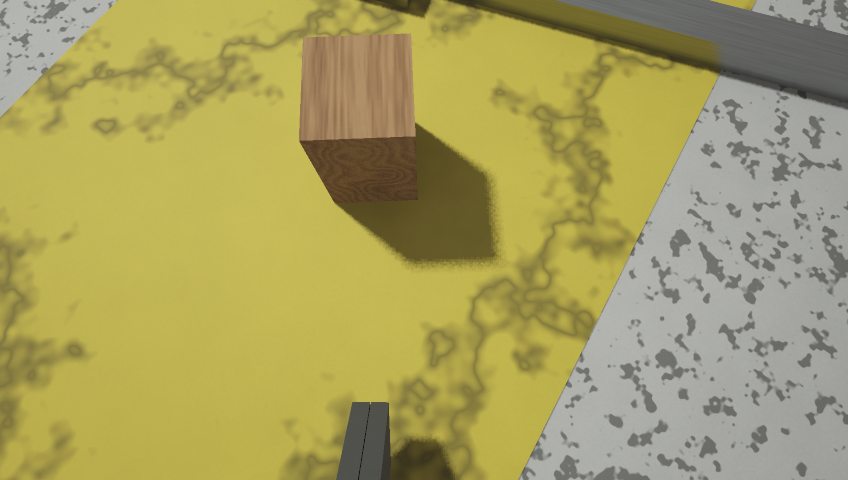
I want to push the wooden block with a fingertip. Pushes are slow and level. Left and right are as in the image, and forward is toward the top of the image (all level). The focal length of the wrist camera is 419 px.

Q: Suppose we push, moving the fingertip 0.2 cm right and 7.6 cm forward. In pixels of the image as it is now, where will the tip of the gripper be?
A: (387, 156)

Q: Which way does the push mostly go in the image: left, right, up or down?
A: up

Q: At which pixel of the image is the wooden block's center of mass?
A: (367, 129)

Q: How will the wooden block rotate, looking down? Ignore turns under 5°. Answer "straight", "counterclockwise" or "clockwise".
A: counterclockwise
